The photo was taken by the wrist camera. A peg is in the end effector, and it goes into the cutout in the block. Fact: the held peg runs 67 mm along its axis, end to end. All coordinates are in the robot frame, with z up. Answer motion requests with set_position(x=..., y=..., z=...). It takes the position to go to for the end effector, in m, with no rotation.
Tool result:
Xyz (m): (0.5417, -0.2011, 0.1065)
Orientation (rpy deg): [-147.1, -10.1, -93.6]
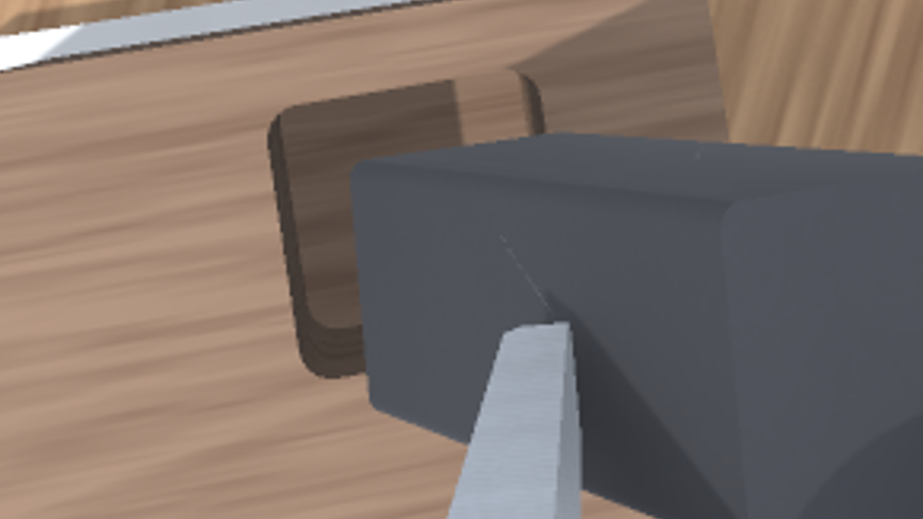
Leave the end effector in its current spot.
set_position(x=0.5417, y=-0.2011, z=0.1065)
